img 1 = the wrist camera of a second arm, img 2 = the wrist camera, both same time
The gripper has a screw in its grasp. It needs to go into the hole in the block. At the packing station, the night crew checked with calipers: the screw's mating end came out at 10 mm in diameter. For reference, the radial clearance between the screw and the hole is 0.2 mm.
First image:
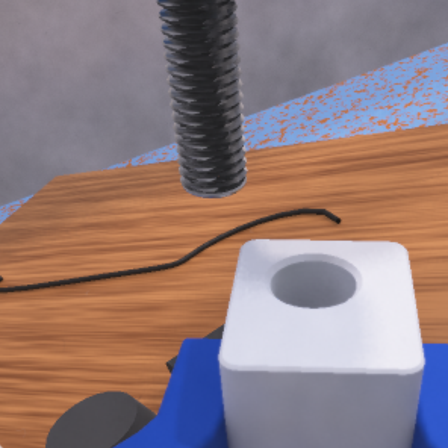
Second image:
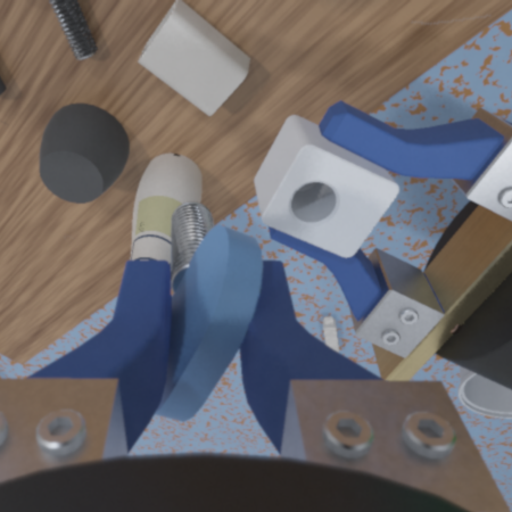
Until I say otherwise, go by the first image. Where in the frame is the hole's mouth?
[313, 279]

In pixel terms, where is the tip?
[214, 182]

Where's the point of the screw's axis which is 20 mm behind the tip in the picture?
[200, 40]

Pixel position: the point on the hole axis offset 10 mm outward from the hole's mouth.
[314, 203]

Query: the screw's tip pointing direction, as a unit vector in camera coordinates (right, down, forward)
[0.00, 0.72, 0.69]

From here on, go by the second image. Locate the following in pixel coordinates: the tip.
[192, 219]

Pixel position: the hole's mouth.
[314, 204]

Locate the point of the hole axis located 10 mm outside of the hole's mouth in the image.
[322, 224]

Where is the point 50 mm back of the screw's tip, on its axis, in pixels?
[200, 370]

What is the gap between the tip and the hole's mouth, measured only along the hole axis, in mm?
0.4 mm

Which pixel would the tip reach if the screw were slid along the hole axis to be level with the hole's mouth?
[192, 218]

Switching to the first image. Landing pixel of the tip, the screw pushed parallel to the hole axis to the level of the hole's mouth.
[214, 185]

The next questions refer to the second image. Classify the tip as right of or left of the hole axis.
Left

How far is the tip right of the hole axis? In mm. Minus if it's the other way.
-28.7

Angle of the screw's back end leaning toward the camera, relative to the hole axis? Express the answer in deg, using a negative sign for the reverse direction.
-1
